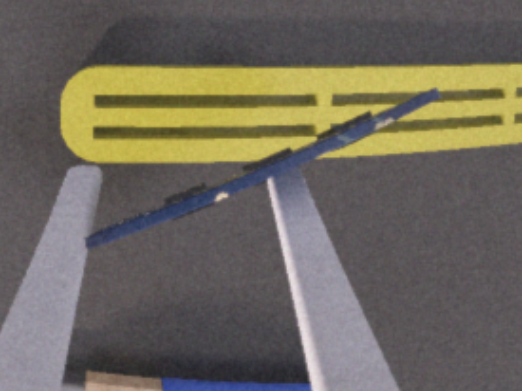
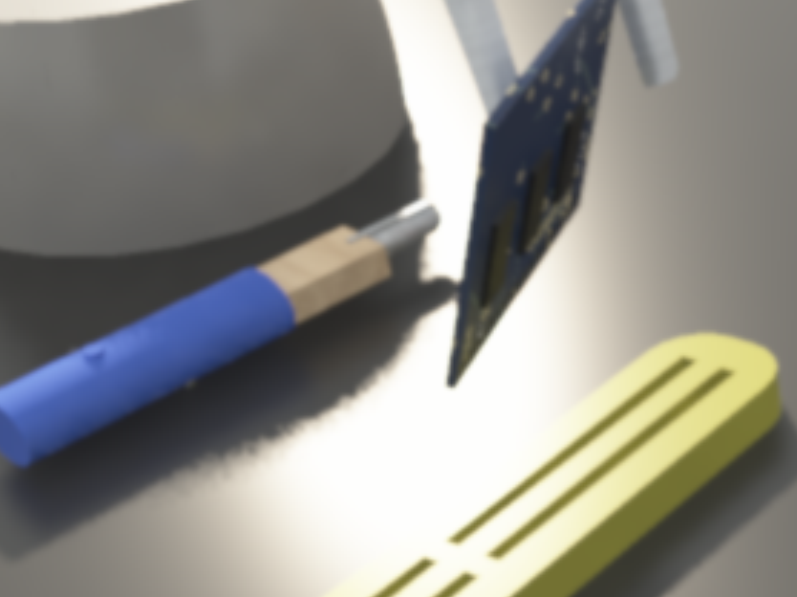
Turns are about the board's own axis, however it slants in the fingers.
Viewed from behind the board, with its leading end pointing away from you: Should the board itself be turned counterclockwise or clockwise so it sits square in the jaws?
clockwise

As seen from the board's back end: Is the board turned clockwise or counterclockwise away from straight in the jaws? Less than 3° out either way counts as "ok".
counterclockwise

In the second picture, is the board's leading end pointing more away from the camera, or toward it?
away

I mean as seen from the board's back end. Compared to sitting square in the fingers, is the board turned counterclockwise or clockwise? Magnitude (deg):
counterclockwise, 22°
